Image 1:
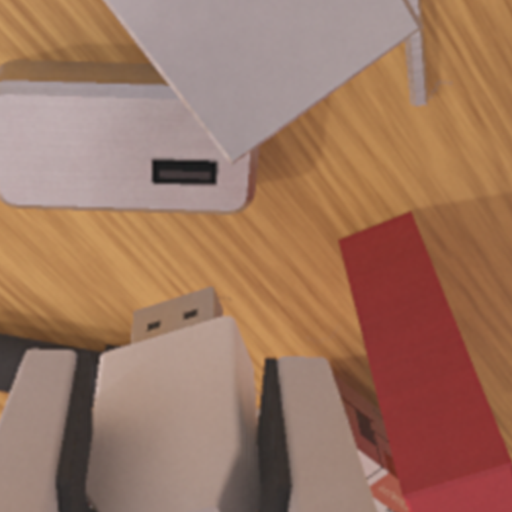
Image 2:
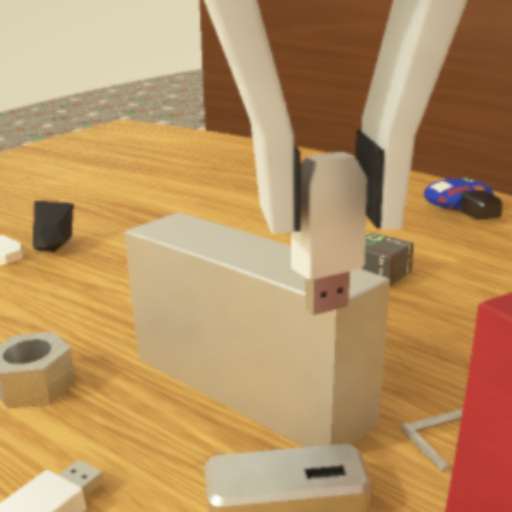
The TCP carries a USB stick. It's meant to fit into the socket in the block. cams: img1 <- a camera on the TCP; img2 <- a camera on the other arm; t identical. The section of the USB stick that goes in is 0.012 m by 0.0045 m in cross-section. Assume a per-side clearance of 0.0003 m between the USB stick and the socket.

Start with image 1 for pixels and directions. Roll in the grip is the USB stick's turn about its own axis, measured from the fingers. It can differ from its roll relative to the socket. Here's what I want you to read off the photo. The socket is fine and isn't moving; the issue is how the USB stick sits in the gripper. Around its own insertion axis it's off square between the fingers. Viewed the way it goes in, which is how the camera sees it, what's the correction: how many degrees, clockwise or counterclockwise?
22 degrees clockwise

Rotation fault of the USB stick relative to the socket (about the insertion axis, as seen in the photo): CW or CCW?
CCW

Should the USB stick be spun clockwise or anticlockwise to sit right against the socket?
clockwise

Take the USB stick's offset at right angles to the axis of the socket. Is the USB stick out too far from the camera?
No

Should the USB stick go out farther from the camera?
Yes

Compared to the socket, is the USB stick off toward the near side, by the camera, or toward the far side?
Toward the near side, 4.1 mm.
